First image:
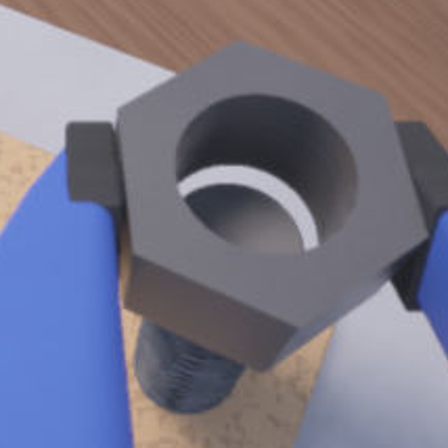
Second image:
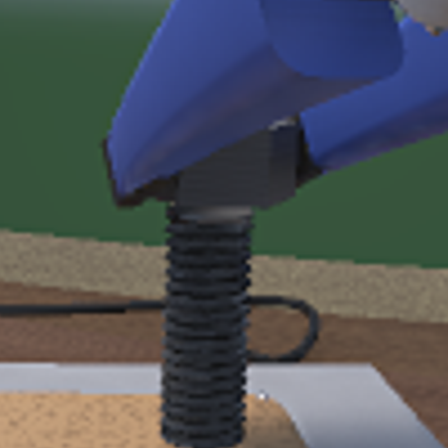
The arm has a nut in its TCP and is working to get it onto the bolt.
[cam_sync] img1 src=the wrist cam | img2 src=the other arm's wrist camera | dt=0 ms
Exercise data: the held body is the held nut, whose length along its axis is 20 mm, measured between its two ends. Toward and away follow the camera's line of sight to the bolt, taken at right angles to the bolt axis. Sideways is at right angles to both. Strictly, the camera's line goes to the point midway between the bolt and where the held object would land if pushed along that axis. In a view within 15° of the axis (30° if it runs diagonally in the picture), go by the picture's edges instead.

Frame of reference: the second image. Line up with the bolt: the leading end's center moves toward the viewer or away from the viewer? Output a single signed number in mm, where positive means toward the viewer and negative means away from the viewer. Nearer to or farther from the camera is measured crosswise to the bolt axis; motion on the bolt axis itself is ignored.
-0.3

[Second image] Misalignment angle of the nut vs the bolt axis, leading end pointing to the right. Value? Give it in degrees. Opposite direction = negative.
-1

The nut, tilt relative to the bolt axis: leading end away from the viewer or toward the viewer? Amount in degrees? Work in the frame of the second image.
0 degrees

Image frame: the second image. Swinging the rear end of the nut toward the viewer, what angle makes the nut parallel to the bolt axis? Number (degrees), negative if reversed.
0

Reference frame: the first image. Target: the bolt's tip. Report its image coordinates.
(233,243)

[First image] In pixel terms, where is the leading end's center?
(237,234)

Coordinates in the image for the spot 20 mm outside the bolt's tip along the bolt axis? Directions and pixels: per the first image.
(258,181)

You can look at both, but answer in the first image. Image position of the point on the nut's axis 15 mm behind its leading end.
(257,188)

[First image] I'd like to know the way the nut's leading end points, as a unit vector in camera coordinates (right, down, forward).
[-0.01, 0.49, 0.87]

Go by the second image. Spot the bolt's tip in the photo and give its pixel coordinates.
(210,209)

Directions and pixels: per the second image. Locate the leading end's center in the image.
(211,194)

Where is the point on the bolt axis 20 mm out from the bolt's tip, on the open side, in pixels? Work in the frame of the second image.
(214,133)

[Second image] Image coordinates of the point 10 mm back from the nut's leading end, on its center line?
(213,156)

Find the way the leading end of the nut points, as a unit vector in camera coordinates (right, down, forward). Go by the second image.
[-0.07, 1.00, 0.04]

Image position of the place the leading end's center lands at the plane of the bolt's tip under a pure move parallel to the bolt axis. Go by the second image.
(211,209)

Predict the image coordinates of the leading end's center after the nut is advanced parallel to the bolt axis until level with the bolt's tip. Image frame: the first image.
(233,245)
